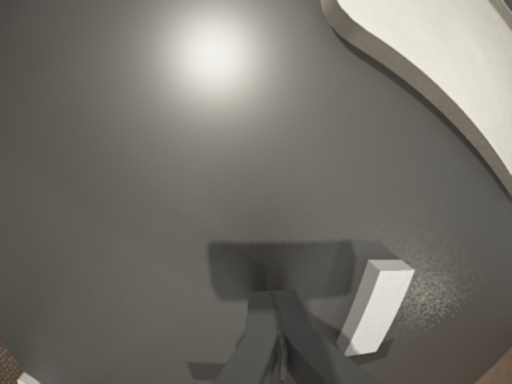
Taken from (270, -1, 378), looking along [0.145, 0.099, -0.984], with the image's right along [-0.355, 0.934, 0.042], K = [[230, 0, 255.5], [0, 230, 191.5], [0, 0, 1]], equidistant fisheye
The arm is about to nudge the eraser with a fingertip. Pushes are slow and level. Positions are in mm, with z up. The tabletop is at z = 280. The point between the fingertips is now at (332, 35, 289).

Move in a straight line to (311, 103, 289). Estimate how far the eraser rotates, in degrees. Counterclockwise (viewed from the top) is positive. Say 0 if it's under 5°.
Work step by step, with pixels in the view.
The push goes from (272, 305) to (396, 295).
In the view, it goes mostly right.
The center of mass is at (373, 311).
The push's line passes above the center of mass.
Pushing right, above the center of mass, turns it clockwise.
Answer: -48

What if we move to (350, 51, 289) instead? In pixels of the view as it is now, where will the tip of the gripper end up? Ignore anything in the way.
(286, 336)
